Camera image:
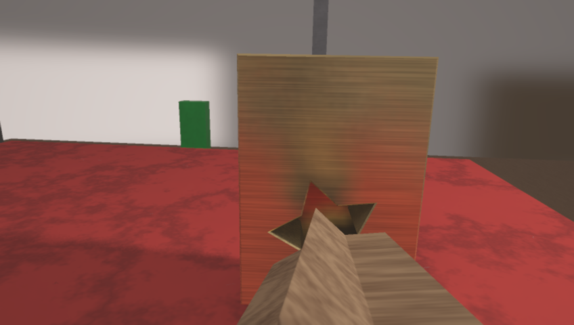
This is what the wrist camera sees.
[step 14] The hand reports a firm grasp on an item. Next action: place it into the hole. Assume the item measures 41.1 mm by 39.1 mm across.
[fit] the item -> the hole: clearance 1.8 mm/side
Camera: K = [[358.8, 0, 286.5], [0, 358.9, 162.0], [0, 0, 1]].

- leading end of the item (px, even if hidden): (333, 266)
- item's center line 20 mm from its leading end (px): (335, 282)
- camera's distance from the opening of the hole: 16.5 cm
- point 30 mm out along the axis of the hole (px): (332, 269)
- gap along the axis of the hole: 33.2 mm
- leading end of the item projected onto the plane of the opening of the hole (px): (326, 227)
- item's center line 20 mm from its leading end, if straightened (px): (340, 300)
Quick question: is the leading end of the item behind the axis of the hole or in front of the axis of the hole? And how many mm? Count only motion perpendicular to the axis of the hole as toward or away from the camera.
in front, 3.1 mm
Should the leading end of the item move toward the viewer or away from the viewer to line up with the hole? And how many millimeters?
away, 3.1 mm
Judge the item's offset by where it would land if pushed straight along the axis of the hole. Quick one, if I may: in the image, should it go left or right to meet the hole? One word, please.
left
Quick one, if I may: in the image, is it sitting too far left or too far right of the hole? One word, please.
right
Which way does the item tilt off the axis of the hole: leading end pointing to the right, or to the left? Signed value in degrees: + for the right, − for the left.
+1
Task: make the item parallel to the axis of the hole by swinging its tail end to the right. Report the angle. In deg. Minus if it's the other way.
+1
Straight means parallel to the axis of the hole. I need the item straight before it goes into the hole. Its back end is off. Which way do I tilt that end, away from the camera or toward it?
Away from the camera.
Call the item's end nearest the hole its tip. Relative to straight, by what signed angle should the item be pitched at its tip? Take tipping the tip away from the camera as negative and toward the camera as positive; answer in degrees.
+17°
